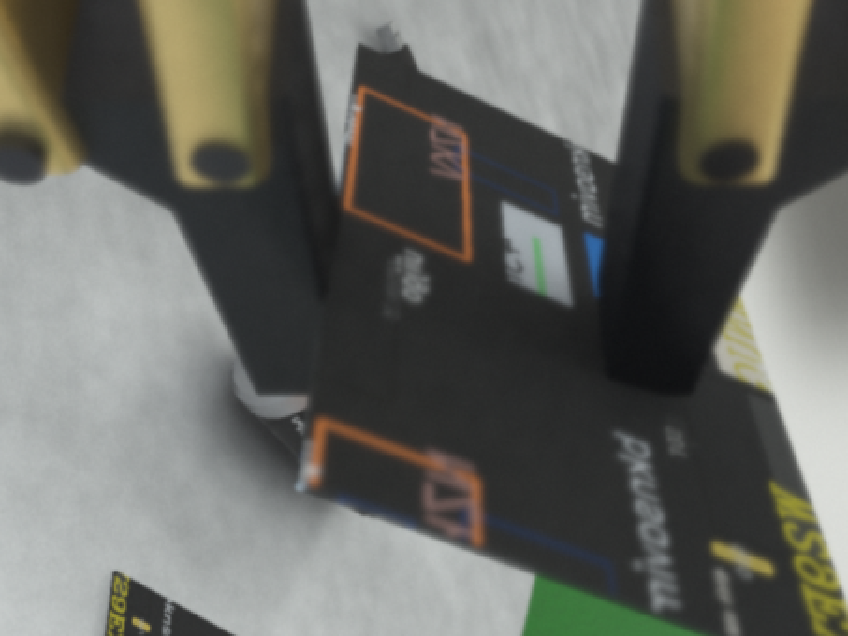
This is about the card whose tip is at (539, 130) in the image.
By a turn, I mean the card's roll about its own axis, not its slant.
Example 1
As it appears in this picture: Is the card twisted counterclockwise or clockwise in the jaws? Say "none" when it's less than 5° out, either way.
clockwise
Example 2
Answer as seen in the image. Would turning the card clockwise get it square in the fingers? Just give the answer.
no
